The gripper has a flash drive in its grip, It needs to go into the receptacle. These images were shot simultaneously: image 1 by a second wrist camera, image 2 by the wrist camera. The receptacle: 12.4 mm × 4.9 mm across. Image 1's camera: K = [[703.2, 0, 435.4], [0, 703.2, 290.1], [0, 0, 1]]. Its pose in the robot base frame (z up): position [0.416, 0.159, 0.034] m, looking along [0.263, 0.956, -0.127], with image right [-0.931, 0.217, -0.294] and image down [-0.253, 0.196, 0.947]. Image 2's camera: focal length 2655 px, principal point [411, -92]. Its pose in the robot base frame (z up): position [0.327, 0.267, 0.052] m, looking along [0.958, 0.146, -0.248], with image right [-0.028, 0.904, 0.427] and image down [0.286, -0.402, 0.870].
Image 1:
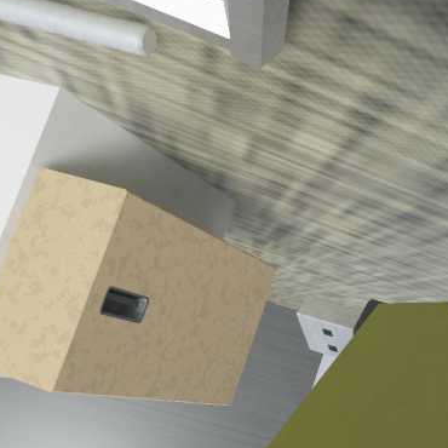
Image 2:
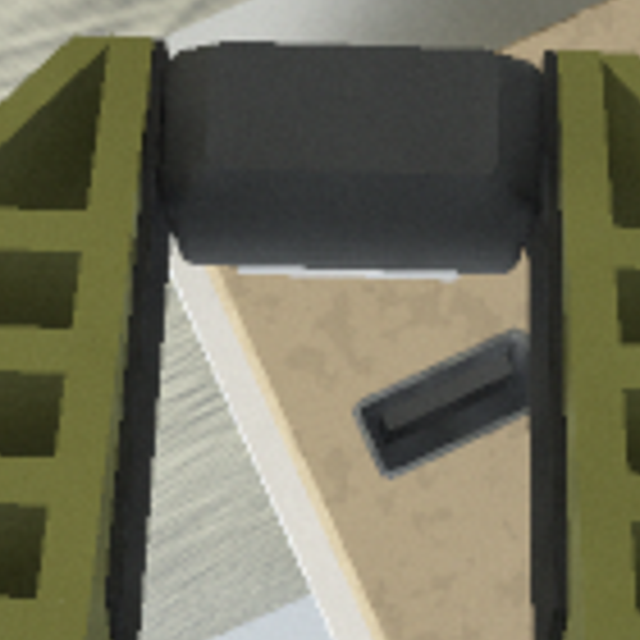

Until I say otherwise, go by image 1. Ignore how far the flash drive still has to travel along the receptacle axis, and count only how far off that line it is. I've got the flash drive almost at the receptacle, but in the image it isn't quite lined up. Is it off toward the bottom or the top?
top
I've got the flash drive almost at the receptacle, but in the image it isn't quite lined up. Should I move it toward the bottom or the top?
bottom
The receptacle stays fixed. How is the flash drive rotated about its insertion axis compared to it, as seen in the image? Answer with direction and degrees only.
clockwise 26.7 degrees
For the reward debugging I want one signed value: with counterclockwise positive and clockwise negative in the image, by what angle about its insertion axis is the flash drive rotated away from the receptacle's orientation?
-26.7°
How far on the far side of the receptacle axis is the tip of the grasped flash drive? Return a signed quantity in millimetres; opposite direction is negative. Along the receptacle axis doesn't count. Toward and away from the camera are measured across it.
-5
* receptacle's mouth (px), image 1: [125, 305]
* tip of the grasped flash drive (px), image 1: [308, 322]
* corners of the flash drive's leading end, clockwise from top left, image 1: [306, 293], [319, 330], [309, 349], [295, 313]
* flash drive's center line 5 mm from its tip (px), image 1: [332, 329]
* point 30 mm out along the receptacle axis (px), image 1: [252, 345]
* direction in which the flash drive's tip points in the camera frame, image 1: [-0.93, -0.25, 0.26]
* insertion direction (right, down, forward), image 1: [-0.93, -0.25, 0.26]
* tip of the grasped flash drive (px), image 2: [349, 236]
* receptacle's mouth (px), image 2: [453, 402]
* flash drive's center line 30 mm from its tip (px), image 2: [353, 121]
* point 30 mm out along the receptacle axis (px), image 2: [475, 347]
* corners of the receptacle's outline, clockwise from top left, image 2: [357, 409], [518, 333], [549, 396], [387, 474]
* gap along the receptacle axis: 42 mm
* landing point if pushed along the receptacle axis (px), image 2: [346, 337]
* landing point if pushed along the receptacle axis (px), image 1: [122, 266]
